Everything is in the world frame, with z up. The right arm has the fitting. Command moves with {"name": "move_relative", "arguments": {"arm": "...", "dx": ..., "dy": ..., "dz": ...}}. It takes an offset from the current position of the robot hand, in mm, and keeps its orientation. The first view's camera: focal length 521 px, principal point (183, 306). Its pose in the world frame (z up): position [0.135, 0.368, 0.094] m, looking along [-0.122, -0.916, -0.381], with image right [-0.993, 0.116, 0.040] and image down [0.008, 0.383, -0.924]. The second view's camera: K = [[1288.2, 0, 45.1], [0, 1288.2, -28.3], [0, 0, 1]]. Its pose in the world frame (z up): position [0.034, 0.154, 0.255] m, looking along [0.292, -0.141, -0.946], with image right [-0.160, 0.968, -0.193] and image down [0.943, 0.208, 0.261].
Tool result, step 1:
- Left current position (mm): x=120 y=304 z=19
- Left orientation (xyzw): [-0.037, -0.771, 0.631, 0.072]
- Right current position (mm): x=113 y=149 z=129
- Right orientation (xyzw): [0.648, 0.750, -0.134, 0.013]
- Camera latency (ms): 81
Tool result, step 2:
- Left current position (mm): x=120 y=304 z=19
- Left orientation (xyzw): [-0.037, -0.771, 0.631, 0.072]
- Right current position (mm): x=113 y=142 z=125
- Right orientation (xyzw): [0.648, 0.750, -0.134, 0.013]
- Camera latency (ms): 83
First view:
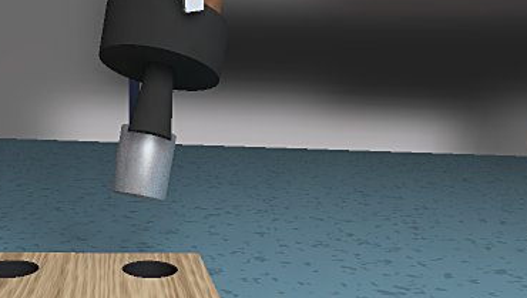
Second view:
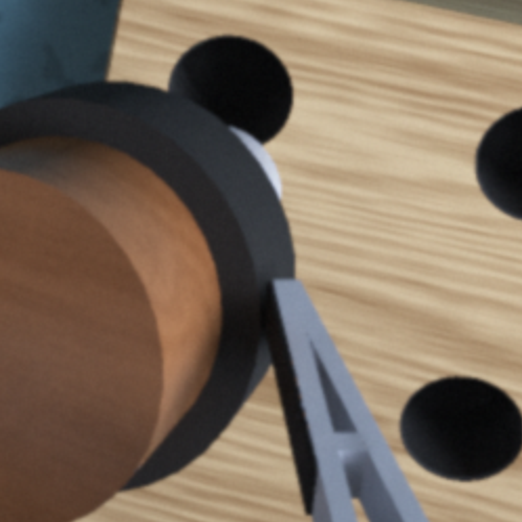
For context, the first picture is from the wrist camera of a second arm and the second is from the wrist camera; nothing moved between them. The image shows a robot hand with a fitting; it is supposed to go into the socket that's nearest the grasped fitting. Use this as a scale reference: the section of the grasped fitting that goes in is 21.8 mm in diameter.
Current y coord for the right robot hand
142 mm

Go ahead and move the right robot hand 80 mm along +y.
{"name": "move_relative", "arguments": {"arm": "right", "dx": 0, "dy": 80, "dz": 0}}
